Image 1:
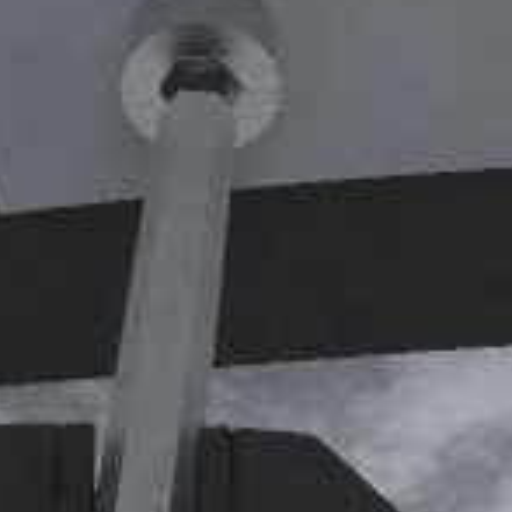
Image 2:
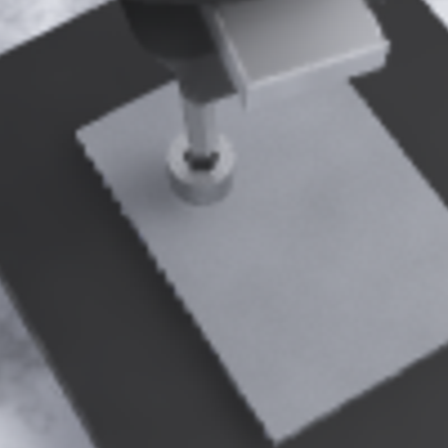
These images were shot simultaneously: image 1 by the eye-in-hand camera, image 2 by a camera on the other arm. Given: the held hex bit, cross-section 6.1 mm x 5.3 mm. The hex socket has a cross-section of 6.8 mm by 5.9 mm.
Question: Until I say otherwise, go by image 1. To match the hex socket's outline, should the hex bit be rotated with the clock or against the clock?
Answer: against

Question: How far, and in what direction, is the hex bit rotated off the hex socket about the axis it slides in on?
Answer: 11 degrees clockwise

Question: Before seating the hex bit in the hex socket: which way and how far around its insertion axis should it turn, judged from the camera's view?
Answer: counterclockwise 11°

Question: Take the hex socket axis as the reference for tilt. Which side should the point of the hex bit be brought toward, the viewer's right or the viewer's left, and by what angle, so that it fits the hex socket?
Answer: The viewer's left, 4°

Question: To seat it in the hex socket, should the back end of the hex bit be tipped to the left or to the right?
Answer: right

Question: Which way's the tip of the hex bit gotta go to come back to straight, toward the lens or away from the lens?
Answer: Away

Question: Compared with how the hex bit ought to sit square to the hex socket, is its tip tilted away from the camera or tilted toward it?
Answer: Toward it
